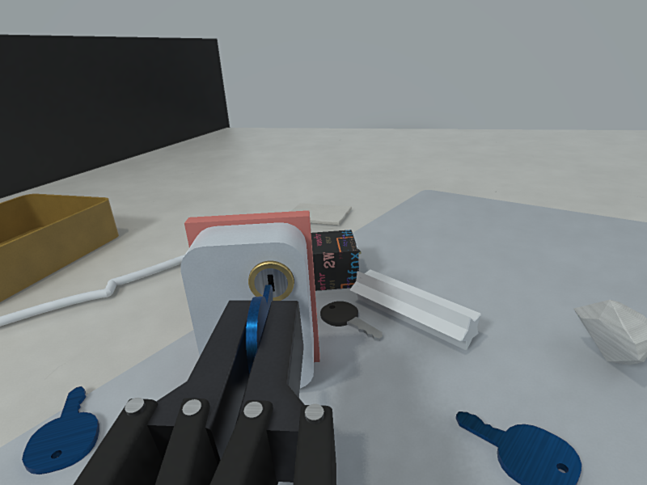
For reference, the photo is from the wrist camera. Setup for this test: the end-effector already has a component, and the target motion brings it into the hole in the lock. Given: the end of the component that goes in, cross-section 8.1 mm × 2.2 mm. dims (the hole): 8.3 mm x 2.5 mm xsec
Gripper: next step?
It's lined up and straight, so push it straight in.

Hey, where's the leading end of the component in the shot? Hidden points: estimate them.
[269, 289]

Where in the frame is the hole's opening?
[271, 283]

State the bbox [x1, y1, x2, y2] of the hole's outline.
[267, 274, 275, 291]

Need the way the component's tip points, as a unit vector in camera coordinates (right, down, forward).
[-0.02, -0.41, 0.91]

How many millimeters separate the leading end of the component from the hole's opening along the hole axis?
5.4 mm

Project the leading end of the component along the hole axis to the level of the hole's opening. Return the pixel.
[271, 283]

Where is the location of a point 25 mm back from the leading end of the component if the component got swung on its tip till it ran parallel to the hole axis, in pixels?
[262, 326]
